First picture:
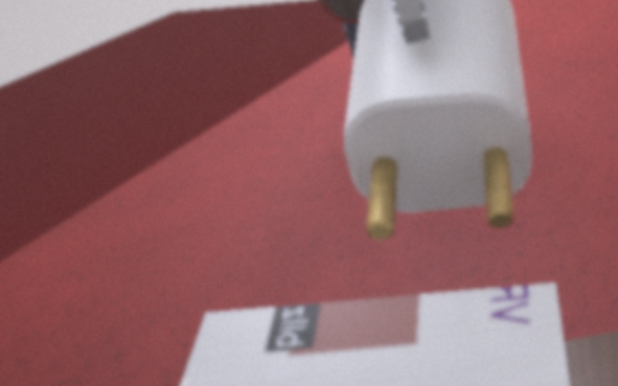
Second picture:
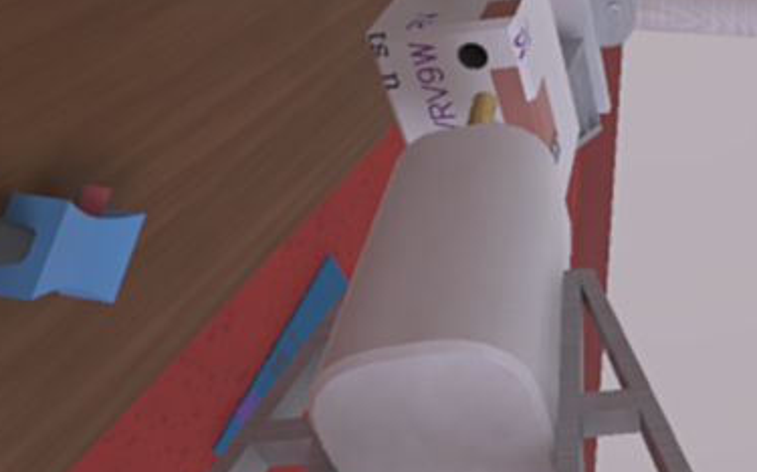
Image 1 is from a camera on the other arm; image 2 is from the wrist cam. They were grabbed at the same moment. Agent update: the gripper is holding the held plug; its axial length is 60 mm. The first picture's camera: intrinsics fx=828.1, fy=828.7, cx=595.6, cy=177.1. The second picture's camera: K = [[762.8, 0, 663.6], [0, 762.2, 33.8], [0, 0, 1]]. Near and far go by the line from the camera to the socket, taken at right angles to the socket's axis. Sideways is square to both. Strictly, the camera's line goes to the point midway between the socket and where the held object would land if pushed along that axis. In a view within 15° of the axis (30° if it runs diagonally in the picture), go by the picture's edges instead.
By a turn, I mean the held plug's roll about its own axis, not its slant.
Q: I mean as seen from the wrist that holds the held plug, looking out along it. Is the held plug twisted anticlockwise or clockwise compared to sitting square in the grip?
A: anticlockwise

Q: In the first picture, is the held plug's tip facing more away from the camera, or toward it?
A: toward

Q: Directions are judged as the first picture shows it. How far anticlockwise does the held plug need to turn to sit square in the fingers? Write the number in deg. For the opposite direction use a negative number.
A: 6

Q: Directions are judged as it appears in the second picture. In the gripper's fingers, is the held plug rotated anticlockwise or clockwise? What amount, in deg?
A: anticlockwise, 6°
